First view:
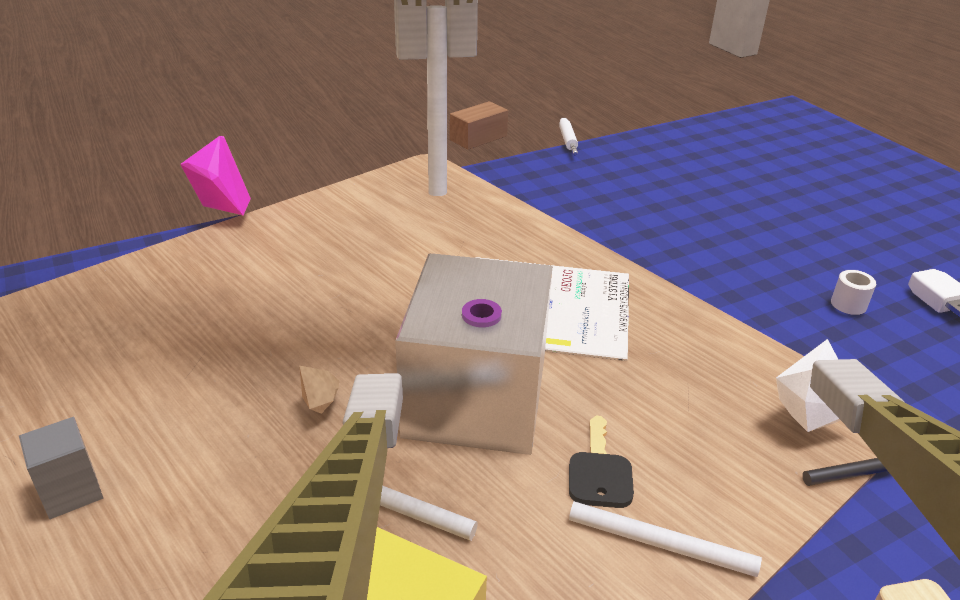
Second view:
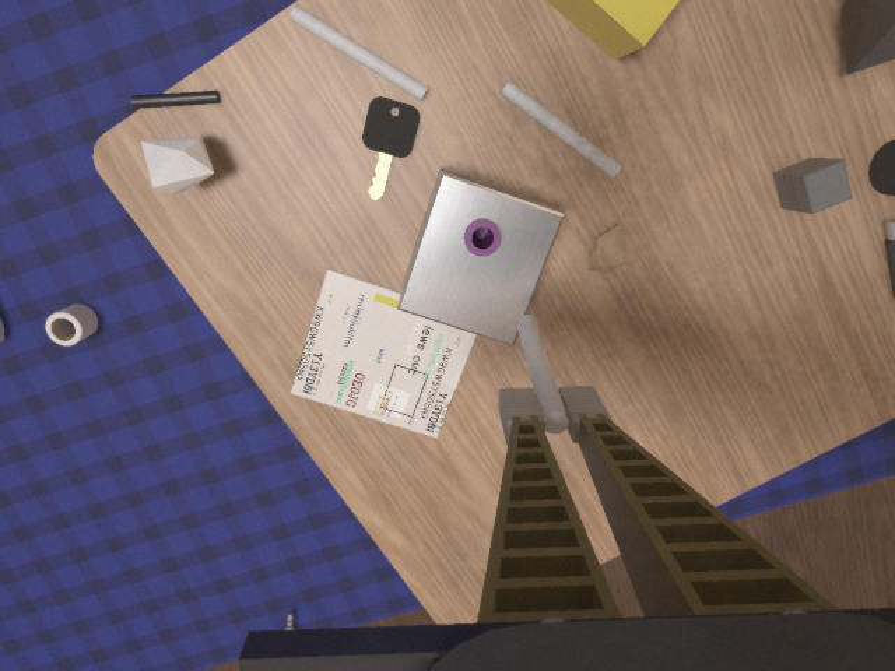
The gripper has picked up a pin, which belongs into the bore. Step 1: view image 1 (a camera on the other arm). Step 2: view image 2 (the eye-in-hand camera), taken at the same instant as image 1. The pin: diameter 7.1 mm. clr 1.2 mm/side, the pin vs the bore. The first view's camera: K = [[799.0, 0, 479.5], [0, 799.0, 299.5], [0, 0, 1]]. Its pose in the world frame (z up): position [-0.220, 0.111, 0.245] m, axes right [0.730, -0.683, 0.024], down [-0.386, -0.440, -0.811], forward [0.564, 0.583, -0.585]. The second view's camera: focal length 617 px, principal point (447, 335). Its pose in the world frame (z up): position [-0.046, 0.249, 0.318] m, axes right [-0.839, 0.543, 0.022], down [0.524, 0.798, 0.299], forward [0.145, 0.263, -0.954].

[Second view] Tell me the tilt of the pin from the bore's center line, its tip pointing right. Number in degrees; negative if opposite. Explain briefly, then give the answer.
Tip at (526, 322)
50 mm back along its center line: (545, 389)
If it were straight, that would be at (550, 369)
The difference has a component of 3.3 px left
At about 3.3 px/mm, that's 3.3 / 3.3 = 1.0 mm
Its rear end leans asin(1.0 / 50) = 1° that way, so its tip points right
Answer: 1
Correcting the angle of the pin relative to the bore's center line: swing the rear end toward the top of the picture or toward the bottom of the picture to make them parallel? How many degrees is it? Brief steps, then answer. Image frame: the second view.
Tip at (526, 322)
50 mm back along its center line: (545, 389)
If it were straight, that would be at (550, 369)
The difference has a component of 20.3 px toward the bottom of the picture
At about 3.09 px/mm, that's 20.3 / 3.09 = 6.6 mm
Its rear end leans asin(6.6 / 50) = 8° that way, so its tip points toward the top of the picture
Answer: 8 deg up
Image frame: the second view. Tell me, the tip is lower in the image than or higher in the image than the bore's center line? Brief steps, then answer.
Tip at (526, 322), bore at (482, 238)
Gap along the axis ≈ 39.5 mm
Pushed straight in, it lands at (513, 297)
Its miss has a component of 59.5 px toward the bottom of the picture
Scale that way ≈ 2.29 px/mm
Offset = 59.5 / 2.29 = 26.0 mm
Answer: Lower
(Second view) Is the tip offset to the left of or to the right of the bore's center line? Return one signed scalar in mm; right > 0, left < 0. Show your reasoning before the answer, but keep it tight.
Tip at (526, 322), bore at (482, 238)
Gap along the axis ≈ 39.5 mm
Pushed straight in, it lands at (513, 297)
Its miss has a component of 31.9 px right
Scale that way ≈ 2.31 px/mm
Offset = 31.9 / 2.31 = 13.8 mm
Answer: 13.8
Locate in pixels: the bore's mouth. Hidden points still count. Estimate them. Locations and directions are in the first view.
(481, 310)
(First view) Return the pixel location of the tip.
(437, 192)
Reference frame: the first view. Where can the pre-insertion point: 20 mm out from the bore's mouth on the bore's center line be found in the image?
(483, 268)
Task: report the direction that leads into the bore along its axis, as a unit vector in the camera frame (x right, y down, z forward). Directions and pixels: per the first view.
[-0.02, 0.81, 0.58]
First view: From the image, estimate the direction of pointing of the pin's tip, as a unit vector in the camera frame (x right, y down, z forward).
[-0.02, 0.88, 0.47]
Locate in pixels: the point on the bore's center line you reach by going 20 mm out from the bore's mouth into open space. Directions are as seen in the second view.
(486, 245)
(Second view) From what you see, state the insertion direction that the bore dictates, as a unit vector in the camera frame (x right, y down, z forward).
[-0.02, -0.30, 0.95]
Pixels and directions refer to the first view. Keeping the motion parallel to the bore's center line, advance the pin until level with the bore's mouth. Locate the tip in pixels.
(438, 276)
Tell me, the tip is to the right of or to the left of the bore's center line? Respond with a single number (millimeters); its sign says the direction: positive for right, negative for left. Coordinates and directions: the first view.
-17.9
